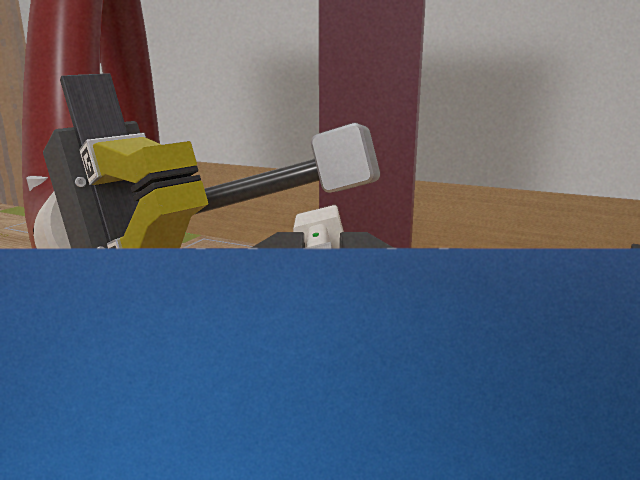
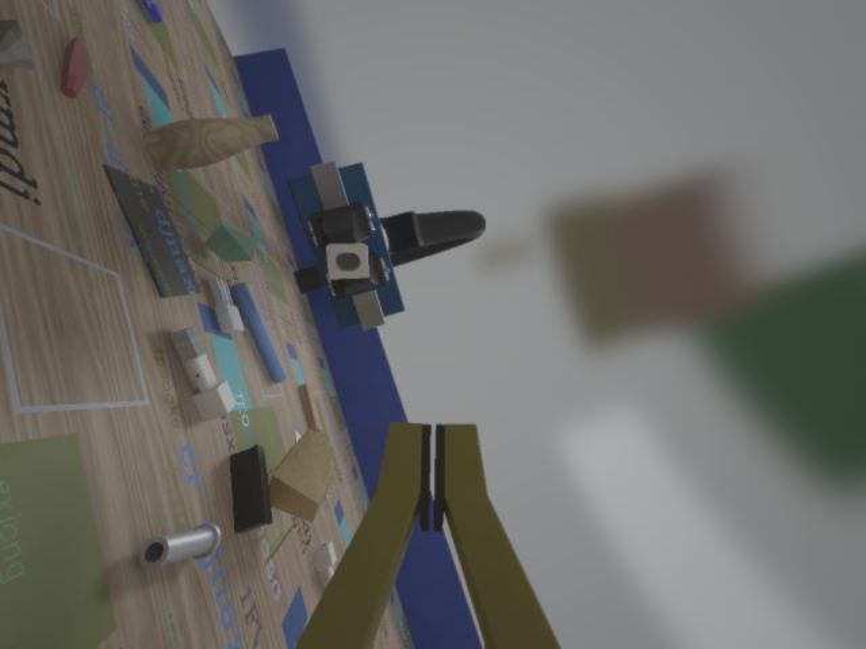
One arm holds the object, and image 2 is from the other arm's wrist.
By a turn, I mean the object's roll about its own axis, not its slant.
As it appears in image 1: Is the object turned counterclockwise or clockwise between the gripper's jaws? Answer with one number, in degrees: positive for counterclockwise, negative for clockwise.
14

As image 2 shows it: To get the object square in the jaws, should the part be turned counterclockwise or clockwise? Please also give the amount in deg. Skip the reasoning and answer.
14° counterclockwise
